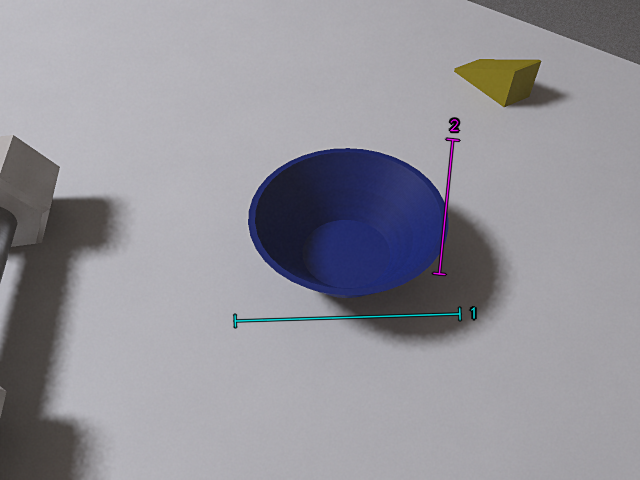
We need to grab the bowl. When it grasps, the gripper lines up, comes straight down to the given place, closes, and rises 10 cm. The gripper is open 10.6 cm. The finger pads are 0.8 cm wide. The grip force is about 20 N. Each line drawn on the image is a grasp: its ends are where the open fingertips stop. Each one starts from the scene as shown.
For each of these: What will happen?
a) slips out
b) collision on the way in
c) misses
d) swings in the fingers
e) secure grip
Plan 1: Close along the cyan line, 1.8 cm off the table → a
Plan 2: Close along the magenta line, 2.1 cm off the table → b
